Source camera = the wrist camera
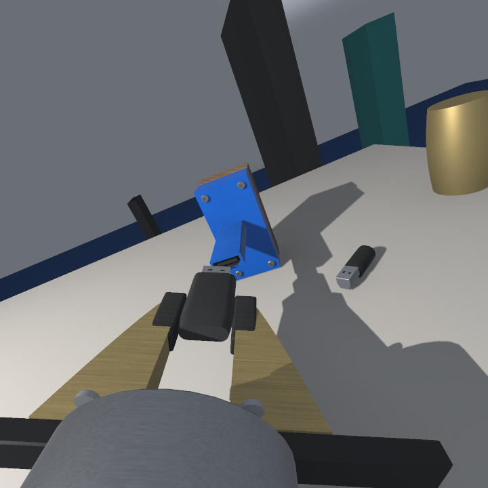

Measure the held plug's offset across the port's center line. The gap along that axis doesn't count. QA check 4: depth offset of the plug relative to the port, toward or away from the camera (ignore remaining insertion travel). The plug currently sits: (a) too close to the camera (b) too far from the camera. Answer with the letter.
b
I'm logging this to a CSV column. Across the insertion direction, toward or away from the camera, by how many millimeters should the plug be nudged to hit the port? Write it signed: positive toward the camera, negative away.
3.3
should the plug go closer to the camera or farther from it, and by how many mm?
closer to the camera, 3.3 mm
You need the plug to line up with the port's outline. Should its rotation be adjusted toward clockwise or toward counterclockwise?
It should be adjusted toward counterclockwise.
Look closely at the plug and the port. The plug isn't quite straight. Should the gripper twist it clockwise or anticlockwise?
anticlockwise
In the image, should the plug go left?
No
